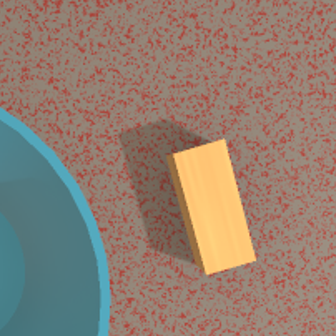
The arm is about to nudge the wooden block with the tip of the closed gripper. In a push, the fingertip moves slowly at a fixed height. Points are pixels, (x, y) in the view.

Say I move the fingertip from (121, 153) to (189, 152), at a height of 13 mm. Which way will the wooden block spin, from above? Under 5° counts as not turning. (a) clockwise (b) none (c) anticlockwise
a
